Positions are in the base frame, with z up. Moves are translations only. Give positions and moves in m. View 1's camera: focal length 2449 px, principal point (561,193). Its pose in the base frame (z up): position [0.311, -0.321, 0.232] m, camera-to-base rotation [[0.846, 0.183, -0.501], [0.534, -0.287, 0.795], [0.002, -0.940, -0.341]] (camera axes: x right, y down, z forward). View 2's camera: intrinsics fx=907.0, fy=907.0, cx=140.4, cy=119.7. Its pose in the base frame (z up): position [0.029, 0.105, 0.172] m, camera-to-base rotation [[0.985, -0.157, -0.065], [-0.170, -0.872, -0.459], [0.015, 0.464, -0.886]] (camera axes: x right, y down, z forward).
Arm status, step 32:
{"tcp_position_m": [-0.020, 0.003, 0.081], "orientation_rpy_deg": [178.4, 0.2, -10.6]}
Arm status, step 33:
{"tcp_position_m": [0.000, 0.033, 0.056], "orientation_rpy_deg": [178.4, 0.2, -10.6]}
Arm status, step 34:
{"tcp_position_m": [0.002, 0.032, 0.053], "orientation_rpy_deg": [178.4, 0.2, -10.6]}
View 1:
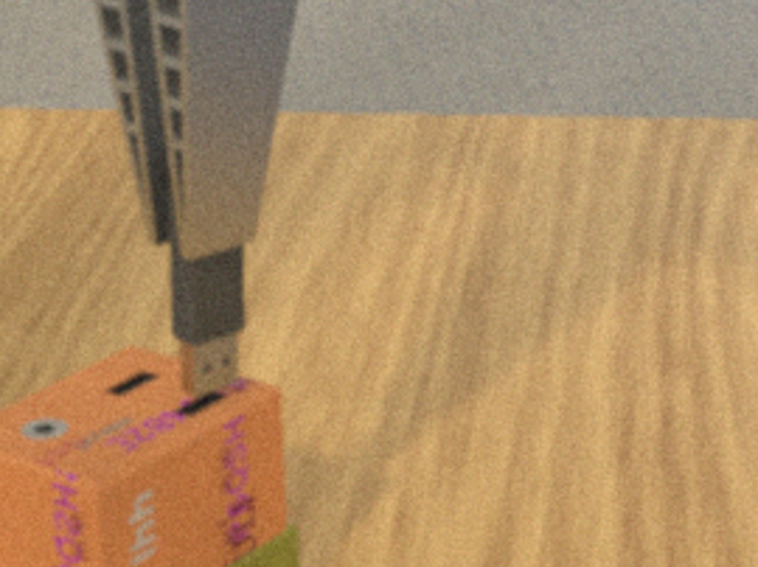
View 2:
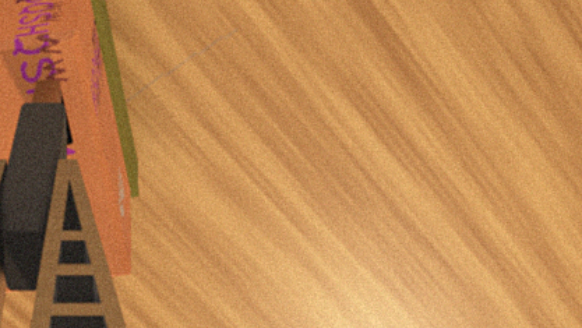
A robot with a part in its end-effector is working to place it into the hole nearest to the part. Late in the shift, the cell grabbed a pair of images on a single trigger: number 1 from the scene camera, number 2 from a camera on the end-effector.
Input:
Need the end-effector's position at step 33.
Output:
[0.000, 0.033, 0.056]
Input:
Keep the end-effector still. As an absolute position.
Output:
[0.002, 0.032, 0.053]
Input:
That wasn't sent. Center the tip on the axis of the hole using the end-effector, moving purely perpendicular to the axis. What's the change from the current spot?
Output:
[0.000, -0.003, 0.000]
